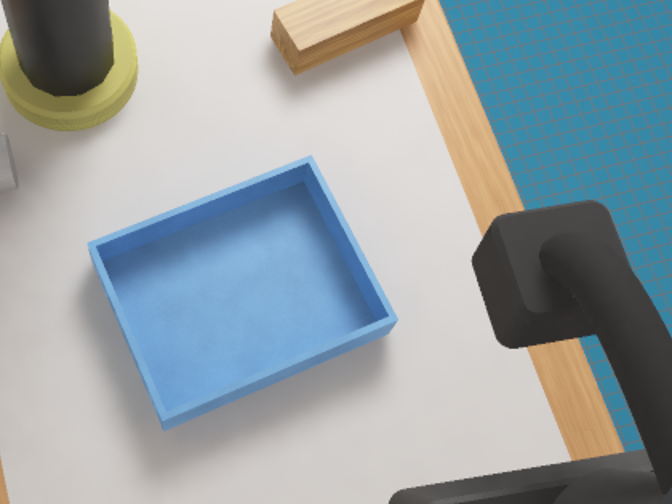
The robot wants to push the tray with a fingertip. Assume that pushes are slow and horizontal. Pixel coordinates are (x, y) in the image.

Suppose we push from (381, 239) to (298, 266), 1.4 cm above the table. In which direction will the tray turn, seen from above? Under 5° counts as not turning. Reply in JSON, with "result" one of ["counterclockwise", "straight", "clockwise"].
{"result": "straight"}
